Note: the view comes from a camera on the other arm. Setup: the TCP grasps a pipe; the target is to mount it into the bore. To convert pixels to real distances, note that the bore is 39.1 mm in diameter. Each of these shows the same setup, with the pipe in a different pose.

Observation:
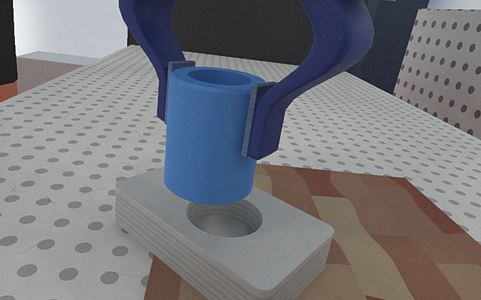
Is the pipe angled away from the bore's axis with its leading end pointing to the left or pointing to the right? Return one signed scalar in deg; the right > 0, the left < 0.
1
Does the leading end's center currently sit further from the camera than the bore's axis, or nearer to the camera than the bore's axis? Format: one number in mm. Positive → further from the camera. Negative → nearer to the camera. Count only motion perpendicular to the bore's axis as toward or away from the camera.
-16
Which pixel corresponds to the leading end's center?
(208, 179)
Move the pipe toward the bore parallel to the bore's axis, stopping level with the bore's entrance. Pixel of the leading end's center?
(202, 229)

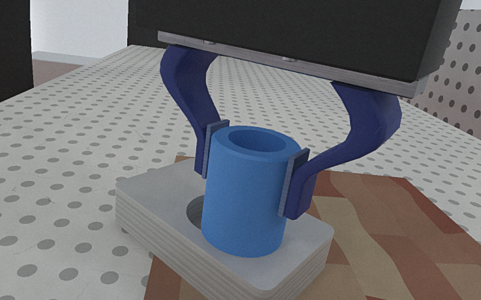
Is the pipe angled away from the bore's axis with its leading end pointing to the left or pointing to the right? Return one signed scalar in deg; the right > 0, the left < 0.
0
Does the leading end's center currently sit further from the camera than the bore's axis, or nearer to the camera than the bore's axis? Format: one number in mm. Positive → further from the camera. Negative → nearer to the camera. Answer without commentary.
-12
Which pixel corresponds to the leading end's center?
(241, 229)
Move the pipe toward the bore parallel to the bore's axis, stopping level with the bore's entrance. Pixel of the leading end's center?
(241, 230)

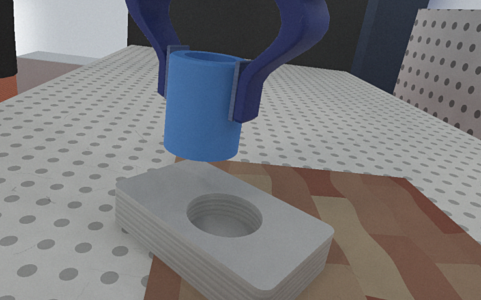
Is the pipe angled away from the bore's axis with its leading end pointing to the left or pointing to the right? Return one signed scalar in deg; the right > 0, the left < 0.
0
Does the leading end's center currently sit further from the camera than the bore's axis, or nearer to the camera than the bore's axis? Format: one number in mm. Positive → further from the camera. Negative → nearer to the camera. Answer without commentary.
16
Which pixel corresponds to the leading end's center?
(201, 145)
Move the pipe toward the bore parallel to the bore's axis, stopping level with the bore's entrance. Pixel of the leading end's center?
(195, 193)

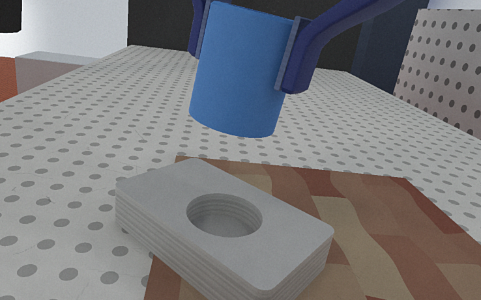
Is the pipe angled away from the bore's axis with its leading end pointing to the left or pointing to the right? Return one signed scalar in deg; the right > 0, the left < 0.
-6
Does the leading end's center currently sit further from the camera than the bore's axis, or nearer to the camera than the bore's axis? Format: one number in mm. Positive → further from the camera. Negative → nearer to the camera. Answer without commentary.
-5
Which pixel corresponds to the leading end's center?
(231, 119)
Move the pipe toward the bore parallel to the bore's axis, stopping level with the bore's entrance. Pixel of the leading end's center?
(217, 217)
